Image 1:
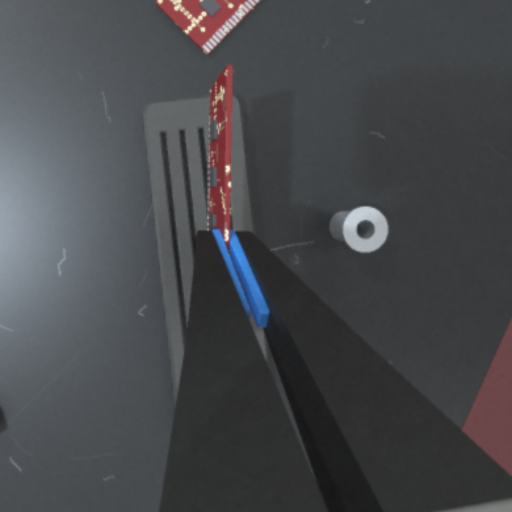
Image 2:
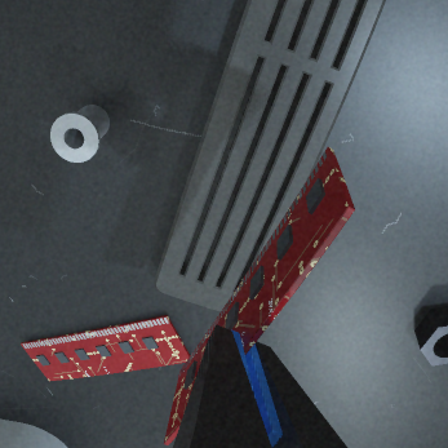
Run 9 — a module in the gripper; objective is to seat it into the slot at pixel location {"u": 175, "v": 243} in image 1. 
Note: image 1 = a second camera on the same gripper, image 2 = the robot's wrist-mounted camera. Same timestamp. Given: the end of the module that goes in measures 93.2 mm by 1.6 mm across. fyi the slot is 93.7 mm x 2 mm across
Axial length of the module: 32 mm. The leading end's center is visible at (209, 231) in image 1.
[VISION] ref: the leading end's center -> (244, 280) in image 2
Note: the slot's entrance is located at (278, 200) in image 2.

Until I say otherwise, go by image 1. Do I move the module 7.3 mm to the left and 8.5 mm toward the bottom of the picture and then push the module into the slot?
No. Roll the module 7° anticlockwise, as seen from its back end. Then make that move, and guide it straight in.
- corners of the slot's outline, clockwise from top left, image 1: (161, 136), (166, 136), (189, 349), (185, 349)
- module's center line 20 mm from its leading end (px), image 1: (219, 235)
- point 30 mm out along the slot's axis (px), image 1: (183, 252)
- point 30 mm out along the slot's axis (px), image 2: (280, 244)
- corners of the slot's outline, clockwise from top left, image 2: (324, 87), (329, 89), (239, 291), (234, 289)
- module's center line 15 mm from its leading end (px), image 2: (241, 314)
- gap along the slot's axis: 43.4 mm
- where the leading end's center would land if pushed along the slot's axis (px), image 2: (250, 210)
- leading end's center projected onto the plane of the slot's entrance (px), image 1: (193, 223)
